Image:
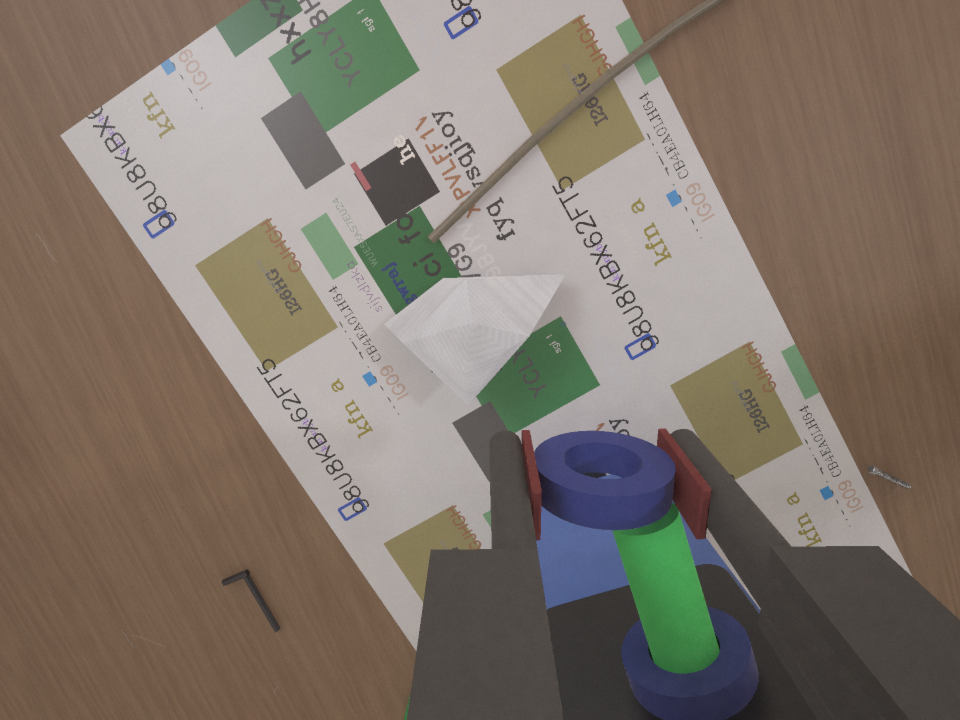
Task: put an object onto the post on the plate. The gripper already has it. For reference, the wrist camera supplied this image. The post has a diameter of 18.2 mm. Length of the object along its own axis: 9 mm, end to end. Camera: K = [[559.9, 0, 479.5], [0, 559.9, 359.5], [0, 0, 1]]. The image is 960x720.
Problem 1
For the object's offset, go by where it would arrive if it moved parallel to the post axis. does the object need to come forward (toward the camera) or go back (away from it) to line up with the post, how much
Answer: back, 5.3 mm
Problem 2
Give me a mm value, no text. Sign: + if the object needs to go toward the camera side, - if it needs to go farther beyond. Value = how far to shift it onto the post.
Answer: -5.3
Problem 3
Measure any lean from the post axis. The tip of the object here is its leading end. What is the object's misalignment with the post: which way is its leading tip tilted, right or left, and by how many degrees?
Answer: Left, 18.5 degrees
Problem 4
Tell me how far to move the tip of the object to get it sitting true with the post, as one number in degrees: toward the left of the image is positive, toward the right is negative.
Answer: -18.5°
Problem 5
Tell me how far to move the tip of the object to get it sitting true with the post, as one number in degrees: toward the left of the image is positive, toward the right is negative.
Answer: -18.5°
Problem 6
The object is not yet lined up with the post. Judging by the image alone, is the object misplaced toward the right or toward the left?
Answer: Toward the left
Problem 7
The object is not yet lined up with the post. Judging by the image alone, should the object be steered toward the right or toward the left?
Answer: Toward the right
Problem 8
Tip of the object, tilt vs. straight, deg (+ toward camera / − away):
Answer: -5.3°
